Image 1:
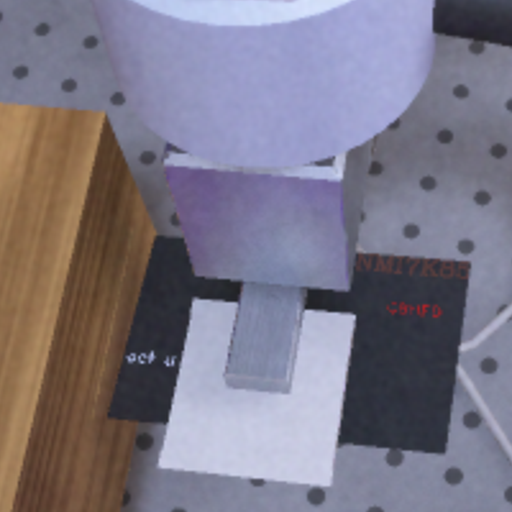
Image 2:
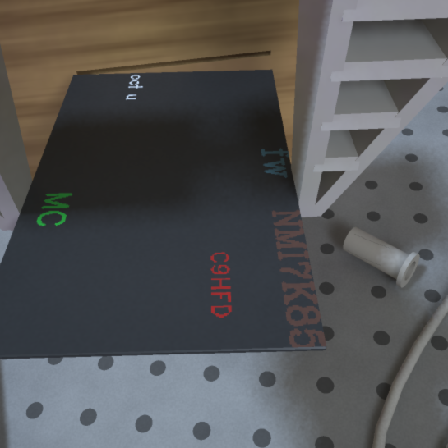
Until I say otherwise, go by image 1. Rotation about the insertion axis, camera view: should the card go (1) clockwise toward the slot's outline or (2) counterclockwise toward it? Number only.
2
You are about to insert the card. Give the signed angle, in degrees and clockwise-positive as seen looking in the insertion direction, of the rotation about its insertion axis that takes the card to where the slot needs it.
-5°
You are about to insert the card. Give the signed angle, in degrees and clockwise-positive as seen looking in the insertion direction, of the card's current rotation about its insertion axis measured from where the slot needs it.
+5°
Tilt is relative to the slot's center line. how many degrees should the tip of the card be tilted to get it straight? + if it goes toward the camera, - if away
+4°
